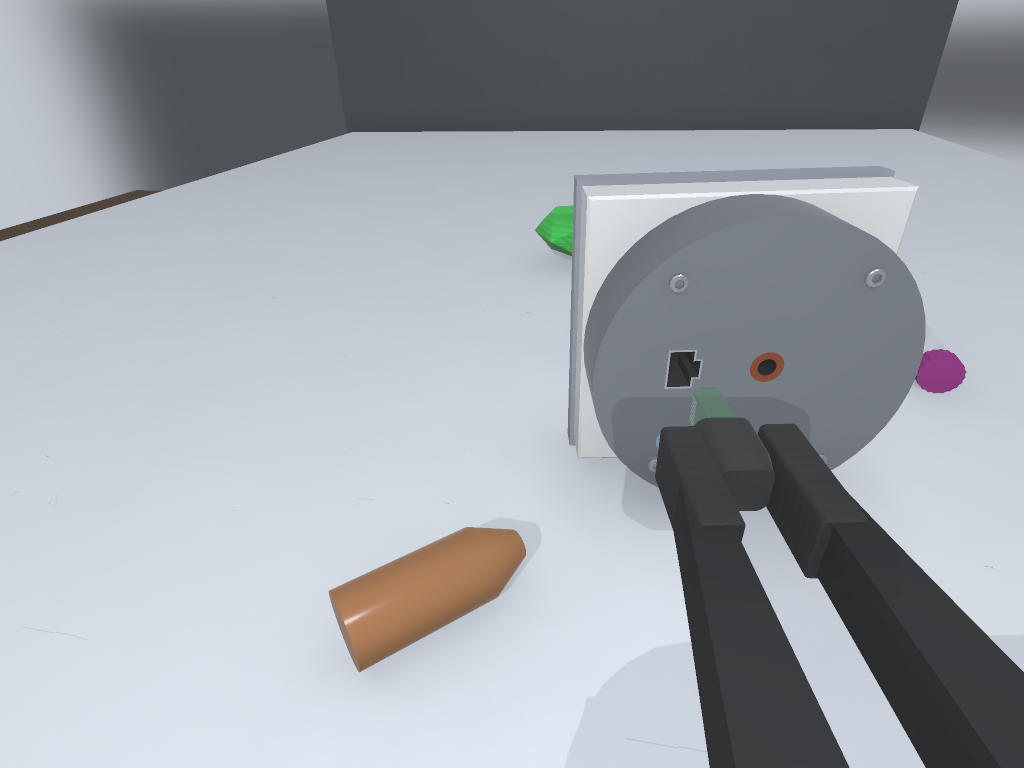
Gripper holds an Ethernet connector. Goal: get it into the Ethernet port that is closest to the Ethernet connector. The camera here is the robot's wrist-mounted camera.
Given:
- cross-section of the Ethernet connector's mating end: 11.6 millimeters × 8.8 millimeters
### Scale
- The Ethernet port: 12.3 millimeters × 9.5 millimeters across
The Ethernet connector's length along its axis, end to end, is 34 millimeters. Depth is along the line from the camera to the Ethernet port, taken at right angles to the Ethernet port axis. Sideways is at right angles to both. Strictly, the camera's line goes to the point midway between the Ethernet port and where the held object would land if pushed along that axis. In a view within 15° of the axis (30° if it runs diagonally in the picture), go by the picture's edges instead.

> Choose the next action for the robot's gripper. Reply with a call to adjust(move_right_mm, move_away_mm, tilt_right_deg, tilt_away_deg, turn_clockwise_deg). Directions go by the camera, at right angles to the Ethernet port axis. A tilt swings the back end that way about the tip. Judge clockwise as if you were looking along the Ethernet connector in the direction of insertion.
adjust(-0.8, 1.6, 2, 0, 0)

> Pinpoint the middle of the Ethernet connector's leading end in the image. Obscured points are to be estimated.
(703, 406)

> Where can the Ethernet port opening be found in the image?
(680, 369)

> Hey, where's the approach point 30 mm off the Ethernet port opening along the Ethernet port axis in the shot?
(709, 425)

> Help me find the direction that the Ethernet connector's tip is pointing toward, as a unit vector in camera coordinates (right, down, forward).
[0.02, -0.51, 0.86]

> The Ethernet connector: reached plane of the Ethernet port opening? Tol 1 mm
no

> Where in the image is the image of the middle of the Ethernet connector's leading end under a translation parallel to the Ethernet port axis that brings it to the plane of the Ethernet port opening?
(680, 364)

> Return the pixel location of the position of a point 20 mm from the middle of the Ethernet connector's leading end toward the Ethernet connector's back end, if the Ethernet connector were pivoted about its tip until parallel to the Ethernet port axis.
(727, 451)
